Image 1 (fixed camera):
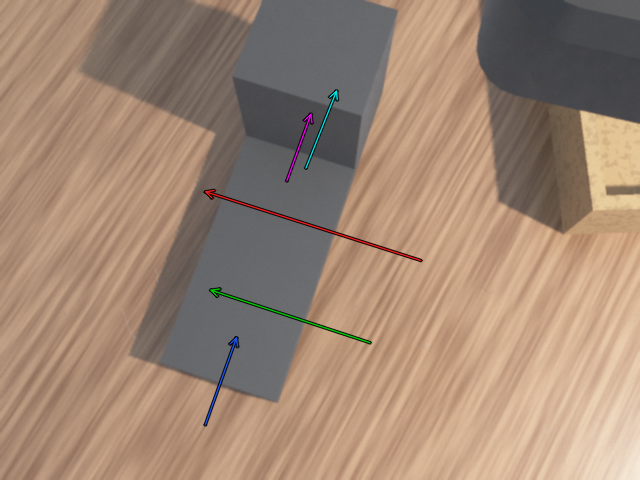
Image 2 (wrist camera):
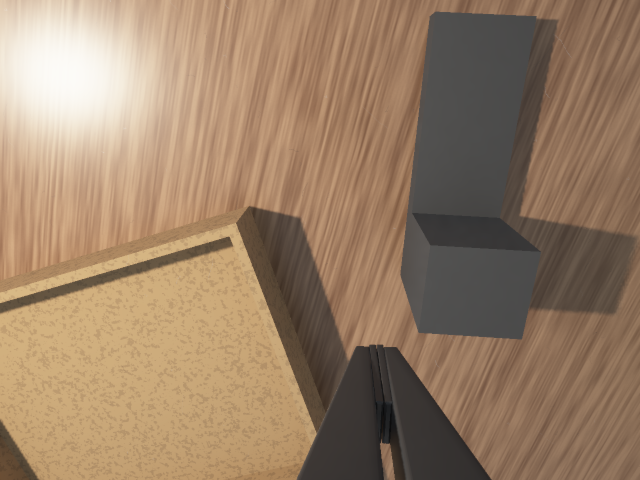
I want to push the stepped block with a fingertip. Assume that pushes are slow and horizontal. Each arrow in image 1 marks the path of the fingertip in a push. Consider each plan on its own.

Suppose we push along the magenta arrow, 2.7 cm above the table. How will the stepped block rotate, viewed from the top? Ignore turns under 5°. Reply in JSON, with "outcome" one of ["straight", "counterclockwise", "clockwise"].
{"outcome": "straight"}

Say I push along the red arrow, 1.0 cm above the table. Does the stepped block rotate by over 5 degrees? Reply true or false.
true

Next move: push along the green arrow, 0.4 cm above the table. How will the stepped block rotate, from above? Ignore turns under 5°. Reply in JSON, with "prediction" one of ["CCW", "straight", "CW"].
{"prediction": "CW"}
